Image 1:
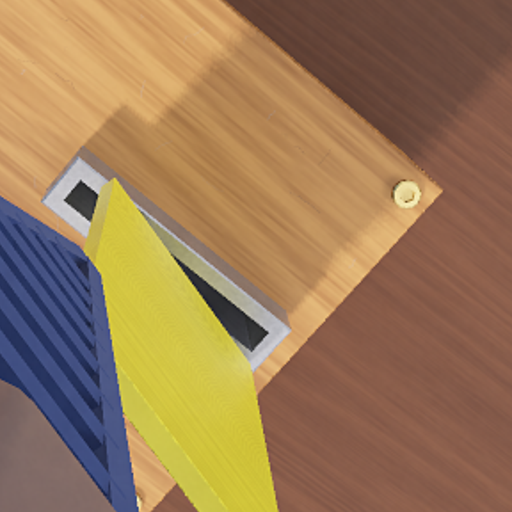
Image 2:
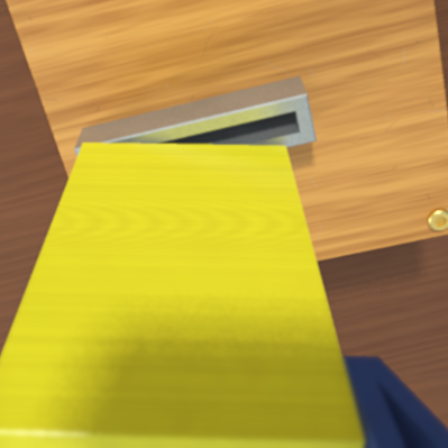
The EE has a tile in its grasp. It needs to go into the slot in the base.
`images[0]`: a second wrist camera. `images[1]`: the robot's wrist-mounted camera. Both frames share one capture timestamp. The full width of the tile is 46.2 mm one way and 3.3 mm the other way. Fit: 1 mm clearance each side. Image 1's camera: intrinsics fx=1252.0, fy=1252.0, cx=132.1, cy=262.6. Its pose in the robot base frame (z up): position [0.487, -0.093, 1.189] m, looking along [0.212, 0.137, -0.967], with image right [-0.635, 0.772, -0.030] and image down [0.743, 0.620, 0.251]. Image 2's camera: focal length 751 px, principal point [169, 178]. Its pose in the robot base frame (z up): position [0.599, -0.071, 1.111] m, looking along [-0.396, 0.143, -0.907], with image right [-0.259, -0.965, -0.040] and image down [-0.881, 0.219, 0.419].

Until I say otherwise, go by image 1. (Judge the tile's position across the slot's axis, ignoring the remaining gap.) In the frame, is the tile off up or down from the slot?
down
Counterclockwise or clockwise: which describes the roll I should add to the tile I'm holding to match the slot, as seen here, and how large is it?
Counterclockwise, 15°.
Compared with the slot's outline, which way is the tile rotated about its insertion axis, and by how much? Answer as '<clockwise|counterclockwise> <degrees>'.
clockwise 15
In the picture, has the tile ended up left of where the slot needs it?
No
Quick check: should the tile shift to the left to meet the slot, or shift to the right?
It should shift to the left.
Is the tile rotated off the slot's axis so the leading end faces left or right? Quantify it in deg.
0°
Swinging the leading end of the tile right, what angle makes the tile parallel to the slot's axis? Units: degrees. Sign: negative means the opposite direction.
0
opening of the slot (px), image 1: [167, 267]
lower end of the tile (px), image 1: [177, 276]
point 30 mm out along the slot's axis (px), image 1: [166, 311]
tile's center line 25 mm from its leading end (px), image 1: [177, 314]
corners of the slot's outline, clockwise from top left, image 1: [80, 179], [269, 332], [251, 352], [63, 200]
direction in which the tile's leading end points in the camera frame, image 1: [0.03, -0.25, 0.97]
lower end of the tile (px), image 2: [183, 150]
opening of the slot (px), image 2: [194, 145]
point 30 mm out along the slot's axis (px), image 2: [192, 204]
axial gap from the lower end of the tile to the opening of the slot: 1.4 mm
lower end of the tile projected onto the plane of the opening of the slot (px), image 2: [183, 148]
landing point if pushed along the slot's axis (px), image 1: [177, 275]
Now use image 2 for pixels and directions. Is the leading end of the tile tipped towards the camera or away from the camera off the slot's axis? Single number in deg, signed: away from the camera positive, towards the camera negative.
0
